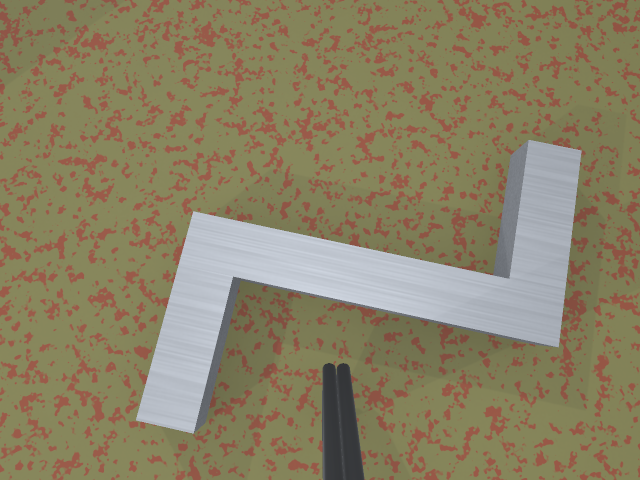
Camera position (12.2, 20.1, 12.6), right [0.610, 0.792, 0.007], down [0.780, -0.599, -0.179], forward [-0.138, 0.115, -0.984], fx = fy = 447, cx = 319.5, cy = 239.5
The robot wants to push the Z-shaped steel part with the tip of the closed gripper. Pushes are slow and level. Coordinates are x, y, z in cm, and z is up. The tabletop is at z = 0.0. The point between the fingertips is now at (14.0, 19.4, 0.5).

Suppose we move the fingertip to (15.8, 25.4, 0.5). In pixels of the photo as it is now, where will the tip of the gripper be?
(554, 307)

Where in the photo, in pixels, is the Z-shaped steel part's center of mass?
(368, 279)

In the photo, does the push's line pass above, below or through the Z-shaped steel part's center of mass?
Below it

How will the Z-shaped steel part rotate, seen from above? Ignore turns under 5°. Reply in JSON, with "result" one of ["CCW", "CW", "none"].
{"result": "CCW"}
